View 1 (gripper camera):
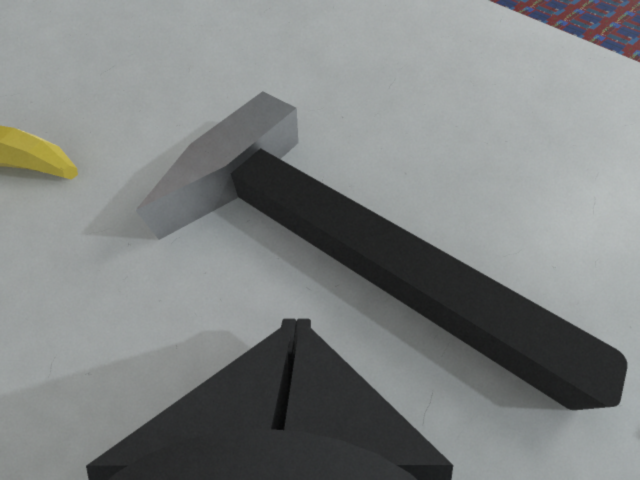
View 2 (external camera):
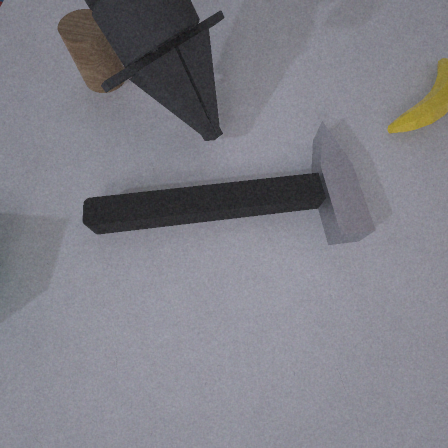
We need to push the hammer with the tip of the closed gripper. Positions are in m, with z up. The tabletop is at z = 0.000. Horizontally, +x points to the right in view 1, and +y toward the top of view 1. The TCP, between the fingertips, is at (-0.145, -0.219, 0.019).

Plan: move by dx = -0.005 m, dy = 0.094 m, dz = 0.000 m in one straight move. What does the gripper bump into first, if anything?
The hammer

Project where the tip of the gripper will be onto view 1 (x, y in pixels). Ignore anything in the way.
(294, 170)
